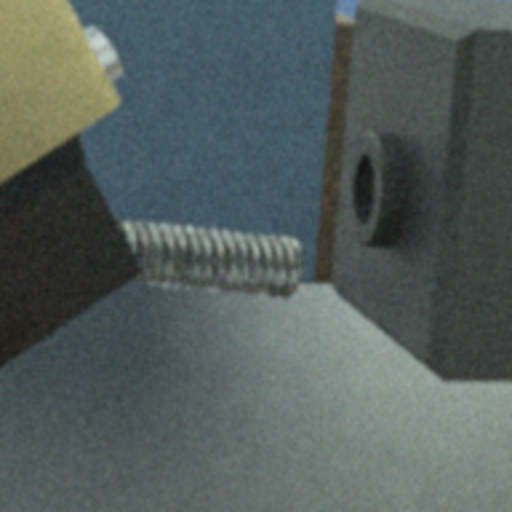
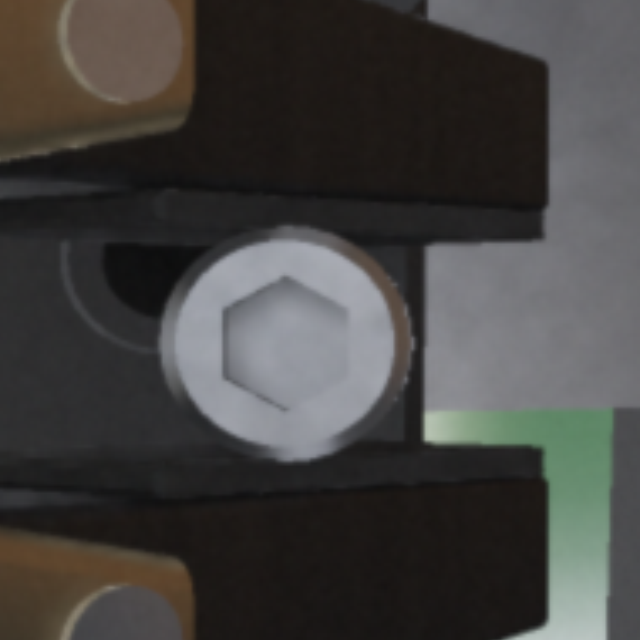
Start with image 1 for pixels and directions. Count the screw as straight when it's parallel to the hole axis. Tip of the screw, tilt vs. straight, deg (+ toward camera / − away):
-10°
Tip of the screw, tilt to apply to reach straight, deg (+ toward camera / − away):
10°
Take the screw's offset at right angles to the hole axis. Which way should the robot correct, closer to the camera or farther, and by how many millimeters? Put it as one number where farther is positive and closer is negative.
-5.7 mm
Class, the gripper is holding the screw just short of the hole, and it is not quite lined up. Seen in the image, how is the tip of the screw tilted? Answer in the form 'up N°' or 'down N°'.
down 5°
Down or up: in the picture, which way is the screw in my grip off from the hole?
down
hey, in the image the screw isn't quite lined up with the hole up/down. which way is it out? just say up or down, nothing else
down
